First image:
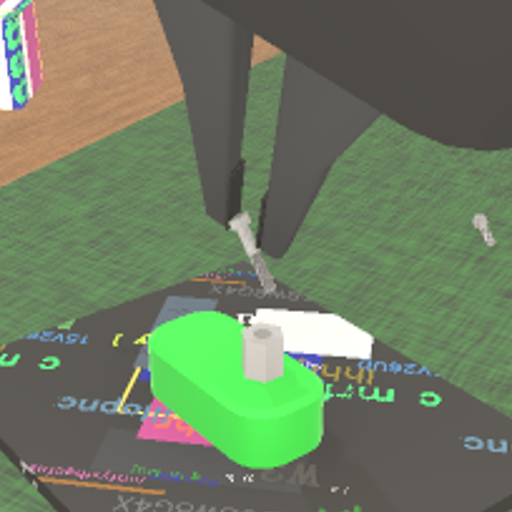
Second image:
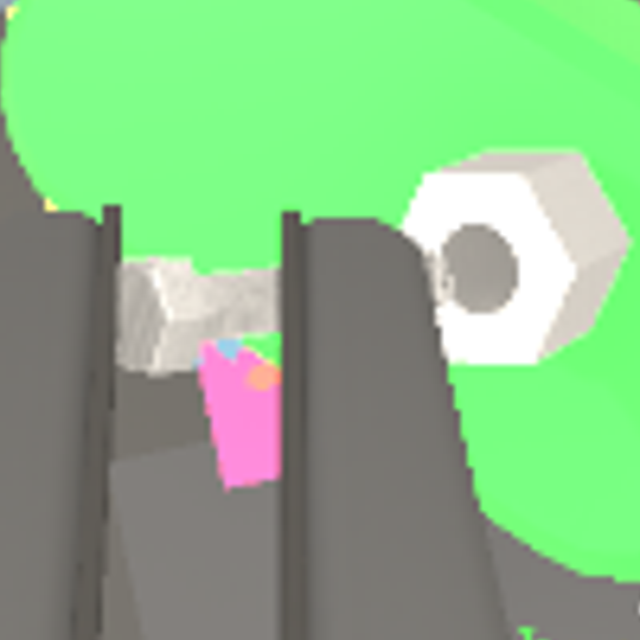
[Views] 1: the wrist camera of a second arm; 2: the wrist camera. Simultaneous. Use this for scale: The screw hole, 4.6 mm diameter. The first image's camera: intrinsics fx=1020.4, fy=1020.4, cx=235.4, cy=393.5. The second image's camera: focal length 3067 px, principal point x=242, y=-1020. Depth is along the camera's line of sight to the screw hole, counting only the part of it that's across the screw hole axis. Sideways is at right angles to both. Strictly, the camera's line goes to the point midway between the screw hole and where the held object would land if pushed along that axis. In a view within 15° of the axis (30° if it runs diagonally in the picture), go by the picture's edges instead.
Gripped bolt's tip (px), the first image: x=270, y=289
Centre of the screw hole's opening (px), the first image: x=262, y=333
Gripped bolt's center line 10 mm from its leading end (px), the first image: x=253, y=251
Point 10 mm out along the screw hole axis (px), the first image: x=262, y=296
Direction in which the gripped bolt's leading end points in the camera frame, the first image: [0.41, 0.85, 0.32]
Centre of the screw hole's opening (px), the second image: x=478, y=268
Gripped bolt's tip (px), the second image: x=431, y=280
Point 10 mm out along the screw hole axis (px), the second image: x=414, y=299
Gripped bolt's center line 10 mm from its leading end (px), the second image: x=279, y=299
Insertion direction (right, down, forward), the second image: [0.39, 0.22, 0.89]
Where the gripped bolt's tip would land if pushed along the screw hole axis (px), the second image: x=504, y=245
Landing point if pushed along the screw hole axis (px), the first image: x=270, y=332
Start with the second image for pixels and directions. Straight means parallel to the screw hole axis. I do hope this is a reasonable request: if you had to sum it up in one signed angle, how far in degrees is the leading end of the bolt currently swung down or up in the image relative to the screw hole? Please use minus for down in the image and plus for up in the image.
-13°
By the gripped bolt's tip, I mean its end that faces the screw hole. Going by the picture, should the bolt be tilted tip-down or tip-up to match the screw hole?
tip-up
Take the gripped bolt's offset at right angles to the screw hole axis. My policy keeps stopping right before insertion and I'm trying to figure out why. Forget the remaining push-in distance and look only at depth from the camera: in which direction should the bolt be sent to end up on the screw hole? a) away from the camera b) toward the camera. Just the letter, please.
a
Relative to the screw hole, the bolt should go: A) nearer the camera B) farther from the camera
B
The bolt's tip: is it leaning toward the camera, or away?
toward
